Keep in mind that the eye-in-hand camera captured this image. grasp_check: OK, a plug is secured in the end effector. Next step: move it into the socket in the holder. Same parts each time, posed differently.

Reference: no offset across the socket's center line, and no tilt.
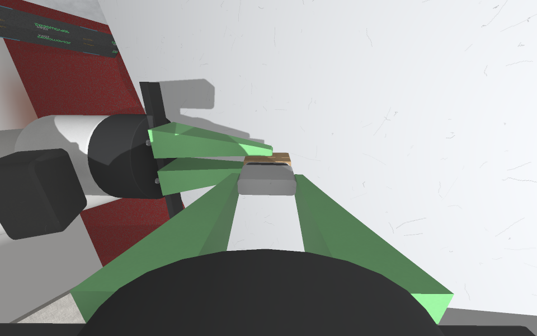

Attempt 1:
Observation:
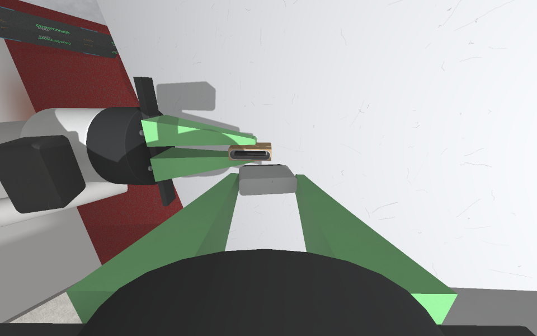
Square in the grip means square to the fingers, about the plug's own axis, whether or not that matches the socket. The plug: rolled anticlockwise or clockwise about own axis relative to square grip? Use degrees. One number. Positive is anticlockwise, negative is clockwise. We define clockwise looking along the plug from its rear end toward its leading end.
0

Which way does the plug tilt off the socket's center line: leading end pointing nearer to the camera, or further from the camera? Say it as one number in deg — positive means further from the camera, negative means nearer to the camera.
4

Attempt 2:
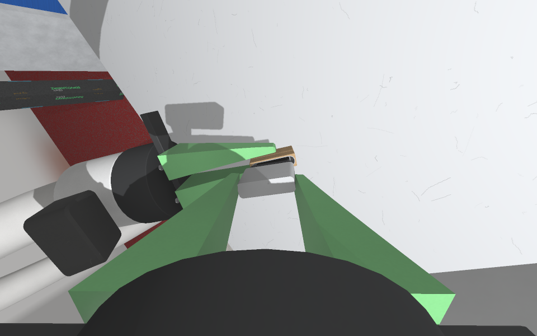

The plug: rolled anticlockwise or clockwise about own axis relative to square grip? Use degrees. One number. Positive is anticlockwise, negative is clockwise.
13

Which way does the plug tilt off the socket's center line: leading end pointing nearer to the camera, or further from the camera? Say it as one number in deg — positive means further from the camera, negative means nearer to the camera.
-1

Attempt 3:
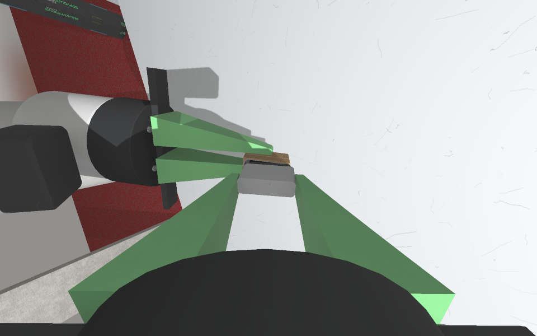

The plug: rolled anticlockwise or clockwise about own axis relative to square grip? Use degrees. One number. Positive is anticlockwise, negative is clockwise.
-2

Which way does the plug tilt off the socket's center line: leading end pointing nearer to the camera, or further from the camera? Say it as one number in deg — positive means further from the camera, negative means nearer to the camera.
-1
